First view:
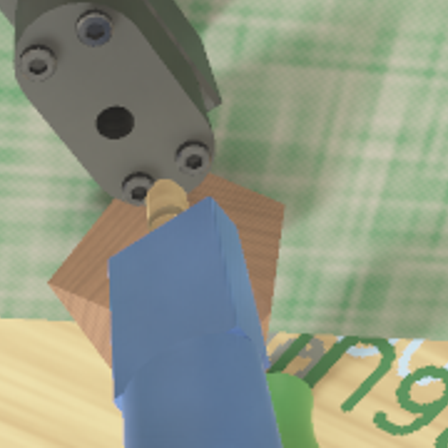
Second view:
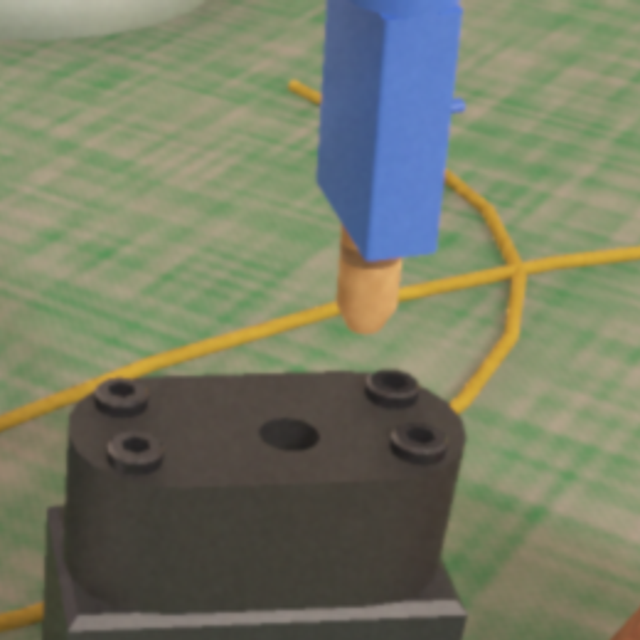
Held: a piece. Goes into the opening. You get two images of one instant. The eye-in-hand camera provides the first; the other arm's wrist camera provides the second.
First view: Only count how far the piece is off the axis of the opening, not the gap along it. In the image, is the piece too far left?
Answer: No
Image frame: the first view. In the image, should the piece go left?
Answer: Yes
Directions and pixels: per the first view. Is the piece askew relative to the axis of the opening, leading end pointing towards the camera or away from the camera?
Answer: Away
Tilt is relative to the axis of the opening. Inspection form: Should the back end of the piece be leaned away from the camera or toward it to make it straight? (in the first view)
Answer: The back end should be leaned 4° away from the camera.
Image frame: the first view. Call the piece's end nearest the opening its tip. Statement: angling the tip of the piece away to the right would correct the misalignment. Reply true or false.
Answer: false
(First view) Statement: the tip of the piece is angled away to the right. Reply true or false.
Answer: true
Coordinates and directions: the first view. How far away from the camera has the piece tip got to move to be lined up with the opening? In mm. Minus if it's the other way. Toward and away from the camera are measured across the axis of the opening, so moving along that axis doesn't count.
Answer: -4.6
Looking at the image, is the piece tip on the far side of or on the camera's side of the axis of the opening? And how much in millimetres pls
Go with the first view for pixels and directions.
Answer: 4.6 mm to the far side
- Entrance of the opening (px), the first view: (115, 122)
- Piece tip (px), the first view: (164, 188)
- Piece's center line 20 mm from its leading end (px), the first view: (180, 301)
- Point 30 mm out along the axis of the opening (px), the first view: (137, 289)
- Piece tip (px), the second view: (364, 325)
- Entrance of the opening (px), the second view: (289, 434)
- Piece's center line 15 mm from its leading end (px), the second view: (377, 169)
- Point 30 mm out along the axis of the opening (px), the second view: (333, 120)
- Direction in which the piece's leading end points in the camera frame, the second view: [0.06, 0.77, 0.63]
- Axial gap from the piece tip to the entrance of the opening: 9.5 mm
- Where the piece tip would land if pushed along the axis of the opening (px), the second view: (349, 415)
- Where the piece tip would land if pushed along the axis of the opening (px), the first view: (155, 143)
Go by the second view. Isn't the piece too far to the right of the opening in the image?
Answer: Yes
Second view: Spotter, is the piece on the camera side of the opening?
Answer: No
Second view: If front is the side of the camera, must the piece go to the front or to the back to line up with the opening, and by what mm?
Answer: To the front, 4.6 mm.
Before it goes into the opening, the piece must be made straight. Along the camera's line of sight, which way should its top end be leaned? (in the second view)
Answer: Away from the camera
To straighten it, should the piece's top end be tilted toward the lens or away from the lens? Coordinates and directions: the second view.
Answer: Away from the lens, 2 degrees.
